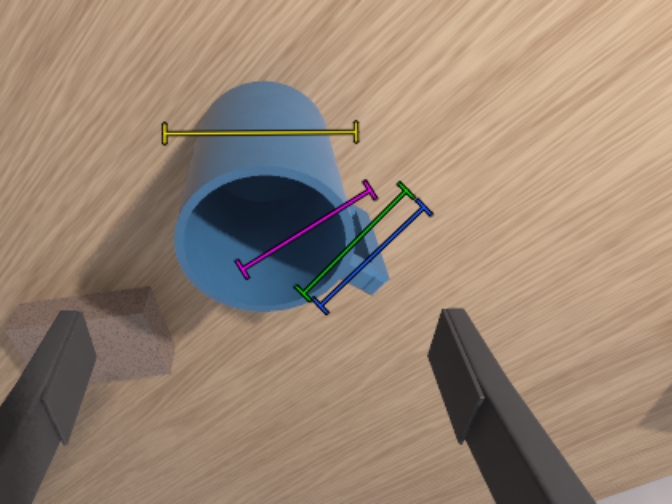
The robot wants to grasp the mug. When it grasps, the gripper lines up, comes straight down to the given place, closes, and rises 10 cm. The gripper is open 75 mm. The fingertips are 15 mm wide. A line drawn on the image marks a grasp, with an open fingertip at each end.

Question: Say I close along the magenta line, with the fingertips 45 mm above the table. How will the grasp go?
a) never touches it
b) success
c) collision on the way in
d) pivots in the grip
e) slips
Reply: b
